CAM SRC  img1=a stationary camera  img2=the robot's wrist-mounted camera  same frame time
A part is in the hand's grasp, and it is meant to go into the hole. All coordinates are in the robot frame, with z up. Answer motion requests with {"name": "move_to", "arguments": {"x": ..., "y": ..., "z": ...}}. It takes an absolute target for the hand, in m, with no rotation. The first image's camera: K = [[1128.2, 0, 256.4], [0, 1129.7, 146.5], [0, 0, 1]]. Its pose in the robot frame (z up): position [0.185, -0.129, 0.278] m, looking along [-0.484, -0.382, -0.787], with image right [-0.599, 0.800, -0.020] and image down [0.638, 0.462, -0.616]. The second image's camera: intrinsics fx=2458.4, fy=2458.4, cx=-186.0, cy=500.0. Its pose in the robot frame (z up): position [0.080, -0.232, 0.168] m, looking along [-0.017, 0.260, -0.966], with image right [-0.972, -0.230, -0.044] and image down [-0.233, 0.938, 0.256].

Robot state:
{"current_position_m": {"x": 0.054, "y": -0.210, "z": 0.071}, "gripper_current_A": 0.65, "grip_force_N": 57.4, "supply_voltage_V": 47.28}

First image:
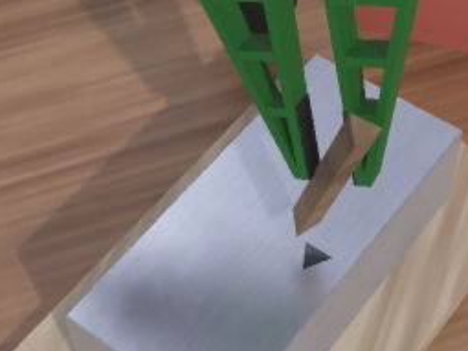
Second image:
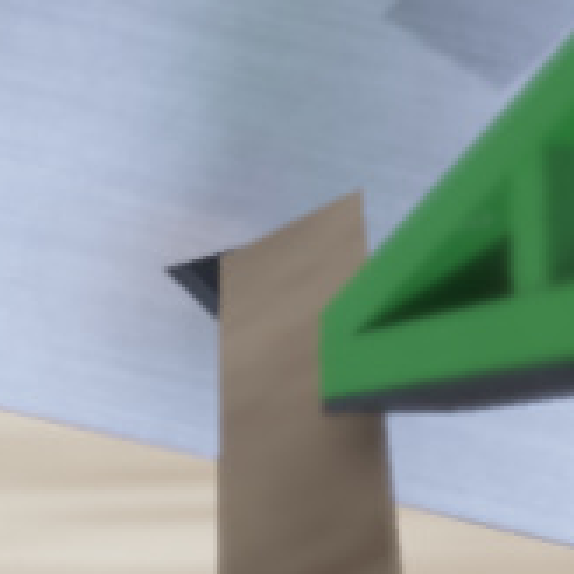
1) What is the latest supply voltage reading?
47.28 V

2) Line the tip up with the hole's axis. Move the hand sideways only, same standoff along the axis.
{"name": "move_to", "arguments": {"x": 0.055, "y": -0.206, "z": 0.071}}

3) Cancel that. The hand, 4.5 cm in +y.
{"name": "move_to", "arguments": {"x": 0.054, "y": -0.165, "z": 0.071}}
